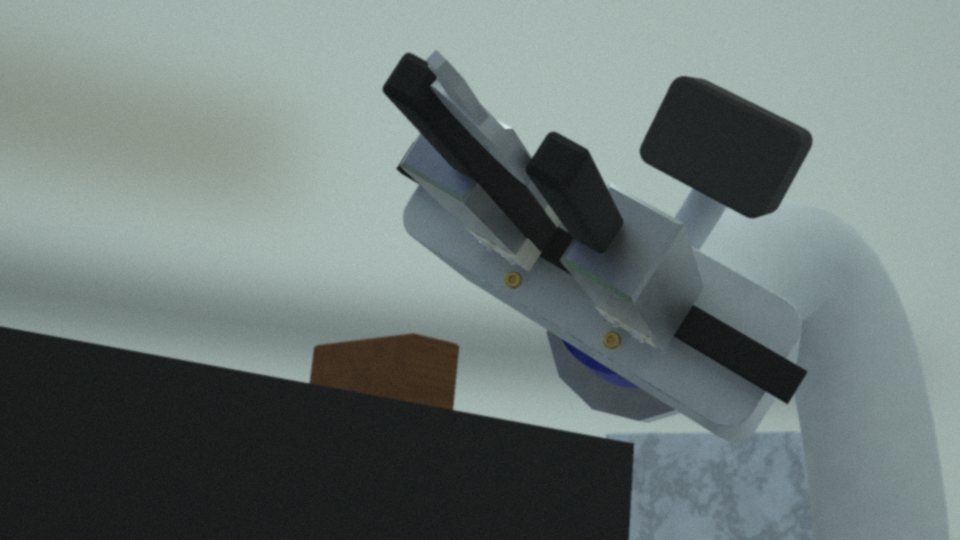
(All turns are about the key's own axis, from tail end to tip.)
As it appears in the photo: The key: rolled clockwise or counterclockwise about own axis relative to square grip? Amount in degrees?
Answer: clockwise, 13 degrees
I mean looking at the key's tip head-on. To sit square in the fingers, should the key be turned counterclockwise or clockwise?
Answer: counterclockwise
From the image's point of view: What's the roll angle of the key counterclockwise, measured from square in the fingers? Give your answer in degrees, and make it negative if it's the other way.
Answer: -13
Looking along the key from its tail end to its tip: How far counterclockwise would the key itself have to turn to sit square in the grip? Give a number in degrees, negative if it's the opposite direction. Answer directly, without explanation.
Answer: -13
